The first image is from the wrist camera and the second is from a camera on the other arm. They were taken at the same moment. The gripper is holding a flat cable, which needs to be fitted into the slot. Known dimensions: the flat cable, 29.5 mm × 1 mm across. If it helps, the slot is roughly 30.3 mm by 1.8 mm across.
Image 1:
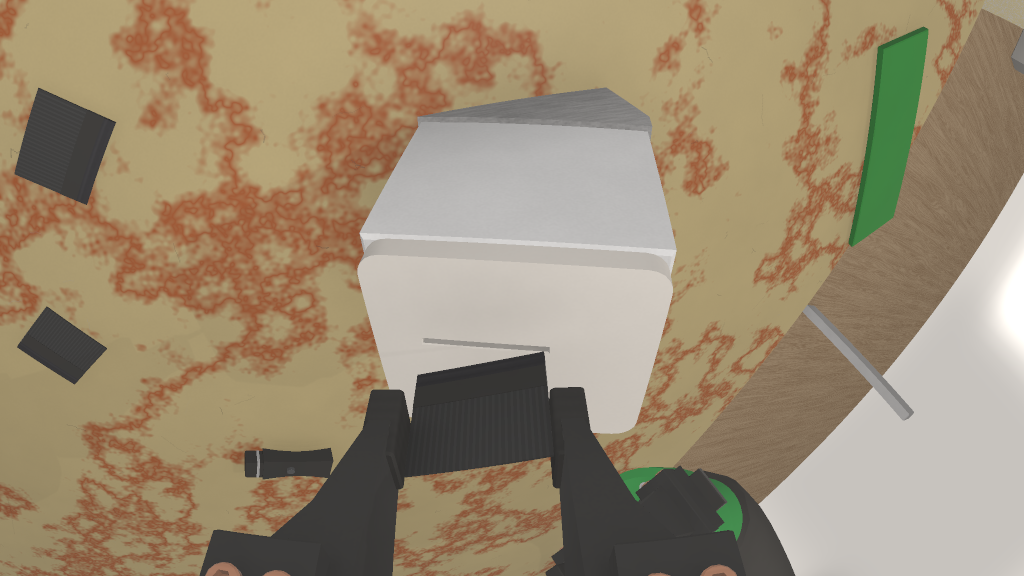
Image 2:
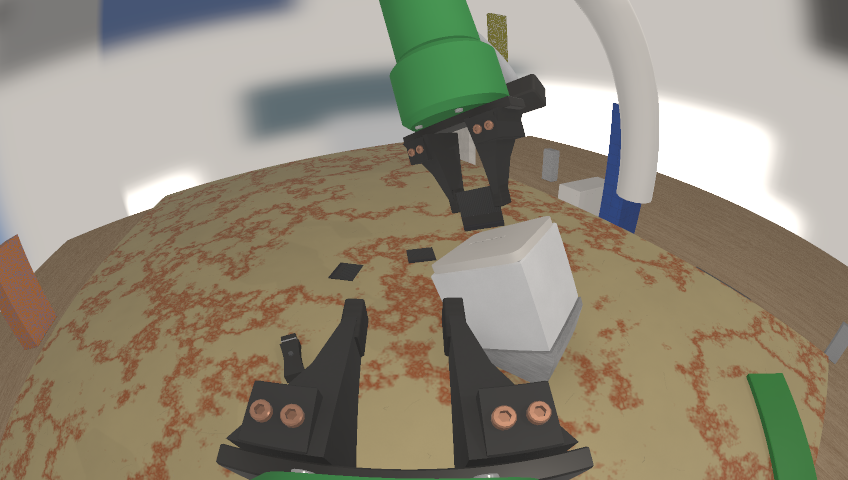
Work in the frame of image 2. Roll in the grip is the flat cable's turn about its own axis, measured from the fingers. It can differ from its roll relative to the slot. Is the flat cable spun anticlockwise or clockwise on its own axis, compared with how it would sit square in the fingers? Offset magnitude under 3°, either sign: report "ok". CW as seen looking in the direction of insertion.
Anticlockwise
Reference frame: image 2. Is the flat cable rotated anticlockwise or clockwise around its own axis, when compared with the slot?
Anticlockwise
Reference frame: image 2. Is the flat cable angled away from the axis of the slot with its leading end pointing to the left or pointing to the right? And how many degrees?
Left, 9°
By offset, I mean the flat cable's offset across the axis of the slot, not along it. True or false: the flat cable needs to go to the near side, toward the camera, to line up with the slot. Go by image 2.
True
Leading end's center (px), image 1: [479, 365]
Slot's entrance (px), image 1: [484, 345]
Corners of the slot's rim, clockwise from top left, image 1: [422, 338], [548, 347], [548, 352], [423, 343]
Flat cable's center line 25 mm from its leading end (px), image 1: [477, 456]
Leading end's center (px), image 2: [484, 228]
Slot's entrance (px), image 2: [486, 240]
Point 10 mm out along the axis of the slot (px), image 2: [481, 226]
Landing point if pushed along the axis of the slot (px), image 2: [488, 238]
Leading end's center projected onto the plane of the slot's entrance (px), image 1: [484, 339]
